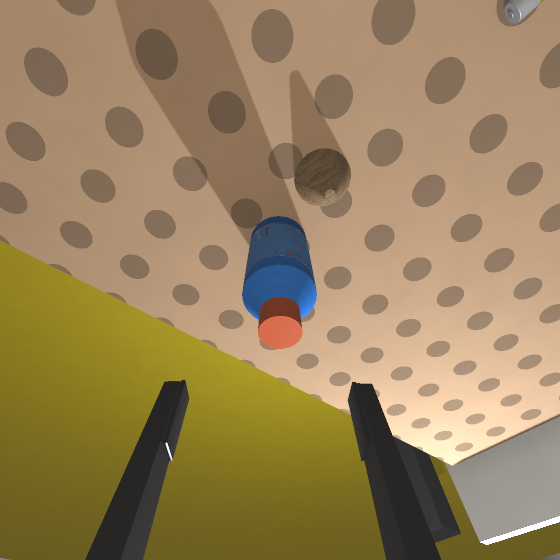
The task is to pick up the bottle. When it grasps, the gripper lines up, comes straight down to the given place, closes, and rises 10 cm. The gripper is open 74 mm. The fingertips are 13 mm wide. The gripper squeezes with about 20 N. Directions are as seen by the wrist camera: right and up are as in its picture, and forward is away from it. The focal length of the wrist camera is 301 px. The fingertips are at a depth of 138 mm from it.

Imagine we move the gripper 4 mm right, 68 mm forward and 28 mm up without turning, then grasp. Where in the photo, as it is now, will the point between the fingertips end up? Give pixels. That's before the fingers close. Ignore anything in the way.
(278, 313)

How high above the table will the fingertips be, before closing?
107 mm

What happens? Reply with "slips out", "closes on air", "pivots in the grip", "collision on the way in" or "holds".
holds
